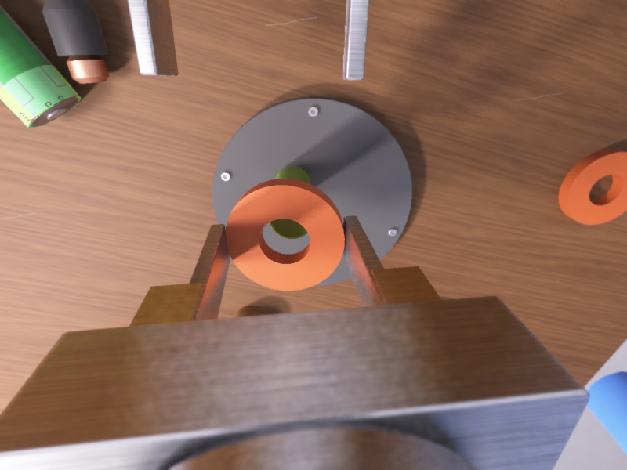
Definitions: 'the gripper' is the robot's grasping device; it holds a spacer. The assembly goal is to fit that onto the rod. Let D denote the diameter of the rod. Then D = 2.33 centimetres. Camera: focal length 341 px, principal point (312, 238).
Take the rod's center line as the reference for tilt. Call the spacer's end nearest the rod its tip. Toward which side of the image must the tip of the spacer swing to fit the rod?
Left
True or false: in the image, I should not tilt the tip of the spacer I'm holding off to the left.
False
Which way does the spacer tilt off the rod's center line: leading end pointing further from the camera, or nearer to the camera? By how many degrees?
nearer, 1°
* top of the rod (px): (291, 220)
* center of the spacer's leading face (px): (286, 233)
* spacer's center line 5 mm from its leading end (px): (285, 237)
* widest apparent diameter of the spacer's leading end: 114 px
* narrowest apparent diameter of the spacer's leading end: 100 px
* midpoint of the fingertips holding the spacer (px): (286, 238)
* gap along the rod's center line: 12.9 mm
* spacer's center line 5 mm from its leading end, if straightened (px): (286, 237)
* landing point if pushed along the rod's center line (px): (287, 221)
